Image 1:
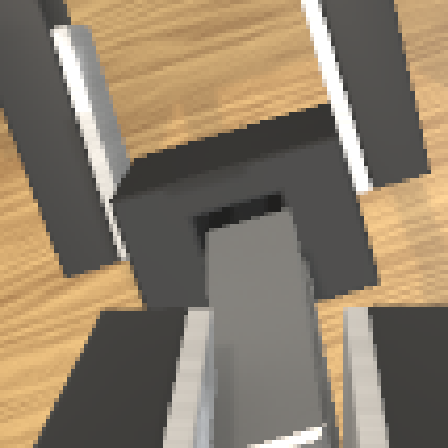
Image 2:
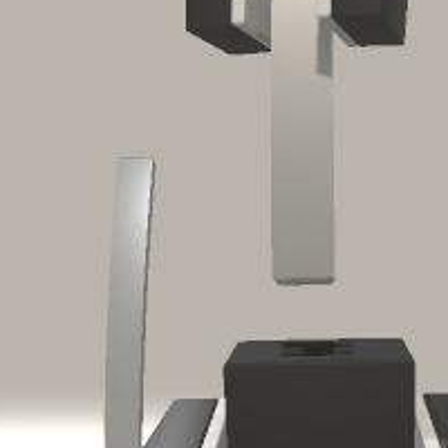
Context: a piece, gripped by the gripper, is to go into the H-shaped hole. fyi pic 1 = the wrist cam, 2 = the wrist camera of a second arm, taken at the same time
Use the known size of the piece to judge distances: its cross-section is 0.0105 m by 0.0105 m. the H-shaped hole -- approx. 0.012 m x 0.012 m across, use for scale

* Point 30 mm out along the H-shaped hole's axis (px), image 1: (242, 306)
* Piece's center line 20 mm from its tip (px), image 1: (266, 318)
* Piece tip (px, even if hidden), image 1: (260, 255)

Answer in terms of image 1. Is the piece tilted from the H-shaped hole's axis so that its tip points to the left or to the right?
Left

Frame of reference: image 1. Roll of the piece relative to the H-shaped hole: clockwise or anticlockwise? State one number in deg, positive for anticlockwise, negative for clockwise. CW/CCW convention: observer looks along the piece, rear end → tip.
0
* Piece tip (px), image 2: (304, 283)

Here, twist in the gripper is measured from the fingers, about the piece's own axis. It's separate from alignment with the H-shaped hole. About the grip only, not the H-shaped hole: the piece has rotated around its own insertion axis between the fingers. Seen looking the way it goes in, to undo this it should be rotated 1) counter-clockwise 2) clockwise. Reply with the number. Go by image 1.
2

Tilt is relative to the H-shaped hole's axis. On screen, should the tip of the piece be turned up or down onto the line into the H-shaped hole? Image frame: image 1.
down
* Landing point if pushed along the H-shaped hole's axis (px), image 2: (306, 350)
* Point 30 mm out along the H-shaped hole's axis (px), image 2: (316, 178)
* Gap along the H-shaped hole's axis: 12 mm
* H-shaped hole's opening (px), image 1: (248, 247)
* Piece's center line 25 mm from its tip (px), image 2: (302, 143)
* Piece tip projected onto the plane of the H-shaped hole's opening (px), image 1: (261, 234)
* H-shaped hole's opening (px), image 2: (318, 348)
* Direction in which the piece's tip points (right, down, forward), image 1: [-0.14, -0.47, 0.87]

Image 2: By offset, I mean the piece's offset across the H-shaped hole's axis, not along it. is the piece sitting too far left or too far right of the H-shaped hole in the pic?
too far left

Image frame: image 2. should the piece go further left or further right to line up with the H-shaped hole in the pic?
further right

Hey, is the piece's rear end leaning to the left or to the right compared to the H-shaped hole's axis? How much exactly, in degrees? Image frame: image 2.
0°
